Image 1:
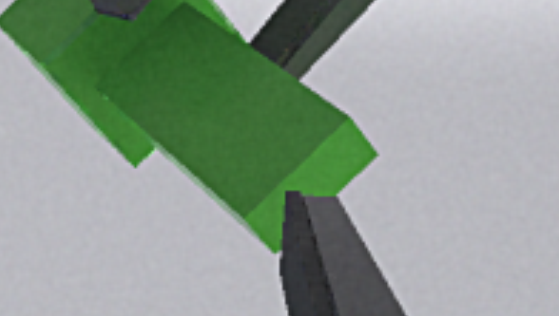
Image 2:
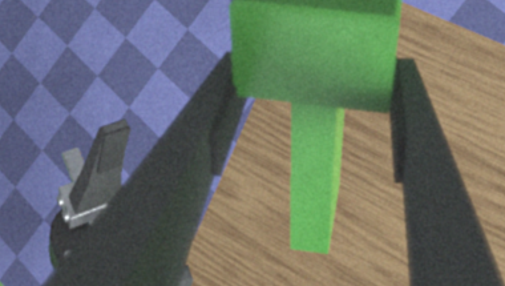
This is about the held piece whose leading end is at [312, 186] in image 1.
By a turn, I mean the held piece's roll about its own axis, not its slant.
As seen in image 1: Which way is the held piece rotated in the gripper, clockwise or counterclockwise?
counterclockwise
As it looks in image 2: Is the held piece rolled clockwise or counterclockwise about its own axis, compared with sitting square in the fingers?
clockwise
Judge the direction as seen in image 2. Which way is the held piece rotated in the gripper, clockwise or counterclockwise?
clockwise
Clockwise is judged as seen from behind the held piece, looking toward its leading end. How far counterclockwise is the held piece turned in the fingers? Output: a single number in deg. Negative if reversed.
-5
